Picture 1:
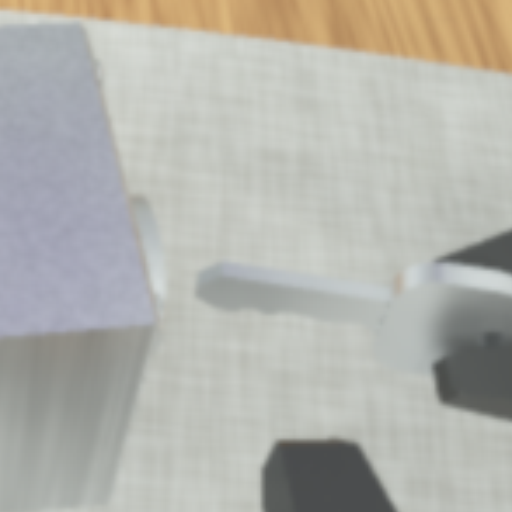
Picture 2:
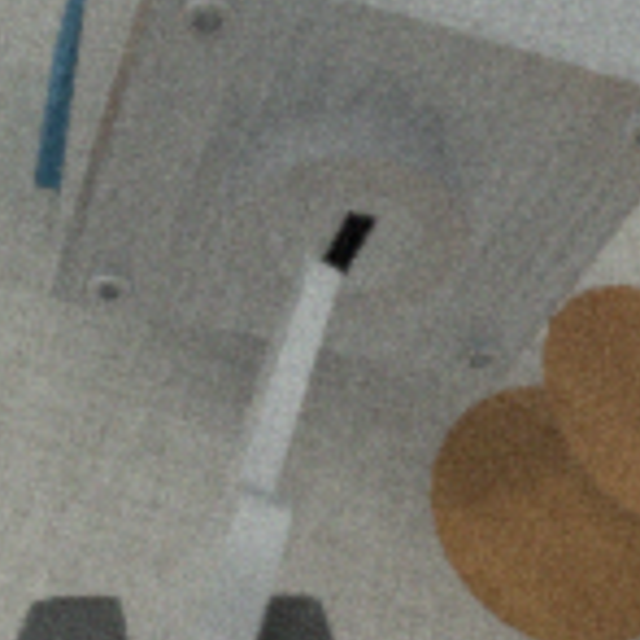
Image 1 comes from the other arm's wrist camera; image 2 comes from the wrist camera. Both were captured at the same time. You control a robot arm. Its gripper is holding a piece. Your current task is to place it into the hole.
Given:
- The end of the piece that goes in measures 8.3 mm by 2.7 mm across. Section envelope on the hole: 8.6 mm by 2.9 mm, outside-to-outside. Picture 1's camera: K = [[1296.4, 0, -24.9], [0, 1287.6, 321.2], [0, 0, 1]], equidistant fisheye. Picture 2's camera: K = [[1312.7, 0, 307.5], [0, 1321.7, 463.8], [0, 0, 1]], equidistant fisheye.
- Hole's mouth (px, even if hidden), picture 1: [145, 274]
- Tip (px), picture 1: [196, 283]
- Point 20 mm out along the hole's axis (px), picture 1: [278, 264]
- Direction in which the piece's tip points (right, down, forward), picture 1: [-0.99, -0.15, 0.07]
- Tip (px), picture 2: [316, 271]
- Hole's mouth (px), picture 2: [347, 243]
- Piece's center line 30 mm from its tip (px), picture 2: [222, 557]
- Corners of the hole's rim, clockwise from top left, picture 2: [348, 210], [379, 216], [345, 275], [316, 269]
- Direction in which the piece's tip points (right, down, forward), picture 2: [0.23, -0.78, 0.59]
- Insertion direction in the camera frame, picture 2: [-0.03, -0.85, 0.52]
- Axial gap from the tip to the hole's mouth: 6.2 mm
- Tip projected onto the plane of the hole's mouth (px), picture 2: [314, 218]
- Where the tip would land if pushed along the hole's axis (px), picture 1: [153, 287]
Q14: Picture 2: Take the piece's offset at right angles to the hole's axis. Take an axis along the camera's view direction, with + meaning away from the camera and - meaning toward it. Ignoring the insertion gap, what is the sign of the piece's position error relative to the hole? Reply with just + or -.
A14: -
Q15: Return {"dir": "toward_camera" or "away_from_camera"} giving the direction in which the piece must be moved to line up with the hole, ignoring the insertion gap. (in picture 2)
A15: {"dir": "away_from_camera"}
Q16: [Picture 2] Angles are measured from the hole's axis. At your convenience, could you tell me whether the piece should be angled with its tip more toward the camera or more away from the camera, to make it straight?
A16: Toward
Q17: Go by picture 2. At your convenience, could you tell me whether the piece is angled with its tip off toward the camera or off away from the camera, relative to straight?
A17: Away
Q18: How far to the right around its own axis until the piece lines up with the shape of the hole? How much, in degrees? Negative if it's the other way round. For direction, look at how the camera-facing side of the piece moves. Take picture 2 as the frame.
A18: -3
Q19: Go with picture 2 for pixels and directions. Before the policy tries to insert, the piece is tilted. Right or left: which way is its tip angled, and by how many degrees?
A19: Right, 15 degrees
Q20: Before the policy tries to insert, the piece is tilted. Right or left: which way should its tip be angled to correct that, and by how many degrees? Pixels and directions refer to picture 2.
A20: Left, 15 degrees
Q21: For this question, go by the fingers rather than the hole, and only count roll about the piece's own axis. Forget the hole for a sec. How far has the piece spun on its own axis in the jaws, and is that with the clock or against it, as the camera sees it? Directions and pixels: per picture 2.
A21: 22 degrees with the clock
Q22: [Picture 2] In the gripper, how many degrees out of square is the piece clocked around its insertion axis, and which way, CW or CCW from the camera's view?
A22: 22° CW
